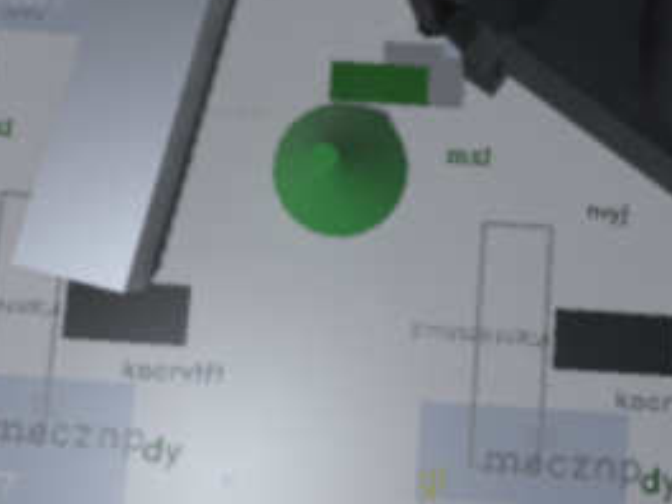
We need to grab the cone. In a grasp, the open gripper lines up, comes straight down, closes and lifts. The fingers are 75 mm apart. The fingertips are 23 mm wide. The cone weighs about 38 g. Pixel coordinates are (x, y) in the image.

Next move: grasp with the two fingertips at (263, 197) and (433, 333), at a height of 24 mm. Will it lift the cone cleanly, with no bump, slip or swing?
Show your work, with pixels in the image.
Way in: clear.
The fingers overlap it by 8 mm from their tips.
They only catch its edge, so the first finger pushes it aside.
Answer: No.
